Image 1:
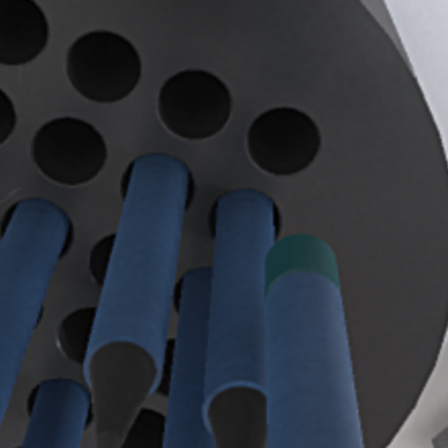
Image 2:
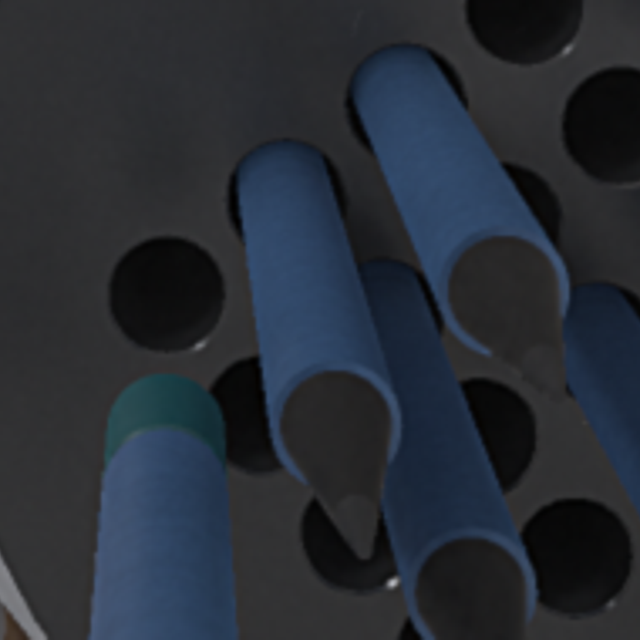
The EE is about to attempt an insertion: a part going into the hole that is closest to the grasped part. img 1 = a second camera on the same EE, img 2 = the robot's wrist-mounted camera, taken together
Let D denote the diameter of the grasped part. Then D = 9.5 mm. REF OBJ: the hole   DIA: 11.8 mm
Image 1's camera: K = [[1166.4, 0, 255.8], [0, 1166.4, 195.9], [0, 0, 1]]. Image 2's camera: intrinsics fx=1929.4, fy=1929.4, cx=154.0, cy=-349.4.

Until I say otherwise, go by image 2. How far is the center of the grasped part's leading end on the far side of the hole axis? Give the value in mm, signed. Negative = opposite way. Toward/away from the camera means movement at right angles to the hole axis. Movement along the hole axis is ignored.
-3

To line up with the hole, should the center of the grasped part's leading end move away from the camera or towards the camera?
Away

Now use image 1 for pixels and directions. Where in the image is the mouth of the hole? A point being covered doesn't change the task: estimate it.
(283, 142)

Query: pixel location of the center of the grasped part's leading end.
(300, 262)

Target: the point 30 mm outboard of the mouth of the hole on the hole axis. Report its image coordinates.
(288, 219)

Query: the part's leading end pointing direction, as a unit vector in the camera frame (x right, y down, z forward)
[0.00, -0.39, 0.92]

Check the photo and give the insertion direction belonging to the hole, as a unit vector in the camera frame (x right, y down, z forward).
[0.00, -0.40, 0.92]

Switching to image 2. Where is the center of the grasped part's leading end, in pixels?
(165, 426)

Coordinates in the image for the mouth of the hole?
(167, 296)

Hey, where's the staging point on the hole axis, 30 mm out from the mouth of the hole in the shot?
(167, 415)

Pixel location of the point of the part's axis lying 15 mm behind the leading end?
(164, 511)

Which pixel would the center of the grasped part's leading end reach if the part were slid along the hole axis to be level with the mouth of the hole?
(165, 270)

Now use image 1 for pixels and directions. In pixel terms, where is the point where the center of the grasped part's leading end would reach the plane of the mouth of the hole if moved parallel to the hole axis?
(291, 155)

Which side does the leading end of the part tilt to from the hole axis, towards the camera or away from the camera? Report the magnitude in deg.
1 degree away
